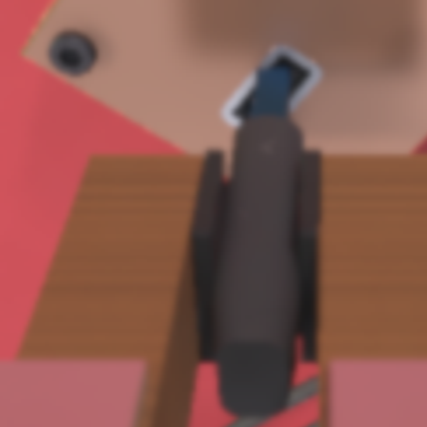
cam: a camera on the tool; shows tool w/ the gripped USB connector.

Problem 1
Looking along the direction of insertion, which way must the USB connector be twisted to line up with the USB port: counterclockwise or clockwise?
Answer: clockwise

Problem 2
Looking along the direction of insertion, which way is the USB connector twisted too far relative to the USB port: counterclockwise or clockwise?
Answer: counterclockwise

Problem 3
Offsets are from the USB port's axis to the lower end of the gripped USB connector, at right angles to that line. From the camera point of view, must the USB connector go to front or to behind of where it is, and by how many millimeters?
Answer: To front, 1 mm

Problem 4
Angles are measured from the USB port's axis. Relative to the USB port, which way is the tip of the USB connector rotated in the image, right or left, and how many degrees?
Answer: Left, 4 degrees

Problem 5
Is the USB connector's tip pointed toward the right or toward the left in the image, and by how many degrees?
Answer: Toward the left, 4°

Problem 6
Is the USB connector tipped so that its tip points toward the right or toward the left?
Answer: Its tip points toward the left.
